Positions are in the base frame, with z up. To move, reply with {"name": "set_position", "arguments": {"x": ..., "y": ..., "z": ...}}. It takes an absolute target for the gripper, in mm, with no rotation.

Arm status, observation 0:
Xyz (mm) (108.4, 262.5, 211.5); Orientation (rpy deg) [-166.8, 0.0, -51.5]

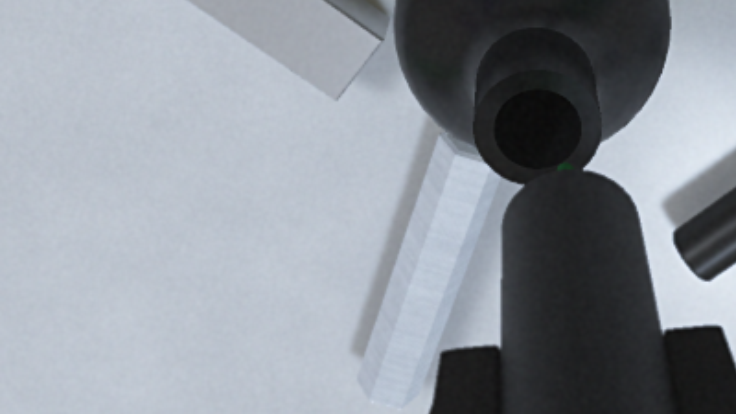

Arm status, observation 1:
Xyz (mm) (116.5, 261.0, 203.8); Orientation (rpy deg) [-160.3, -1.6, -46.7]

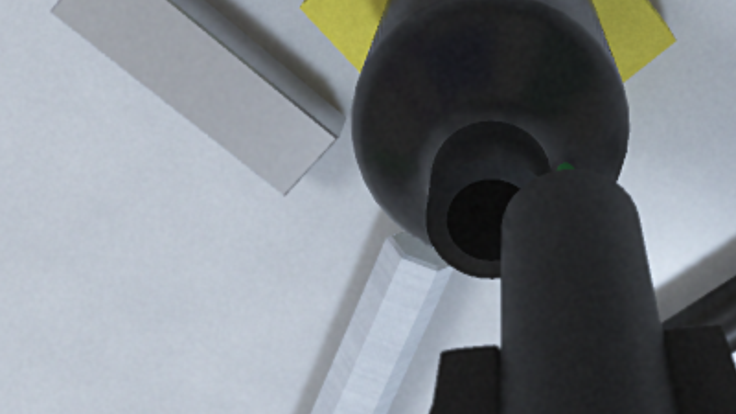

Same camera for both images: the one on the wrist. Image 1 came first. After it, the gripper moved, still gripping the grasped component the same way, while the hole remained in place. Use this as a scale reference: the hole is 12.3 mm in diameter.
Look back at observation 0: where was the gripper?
(108.4, 262.5, 211.5)
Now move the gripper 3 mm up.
{"name": "set_position", "arguments": {"x": 116.5, "y": 261.0, "z": 206.8}}
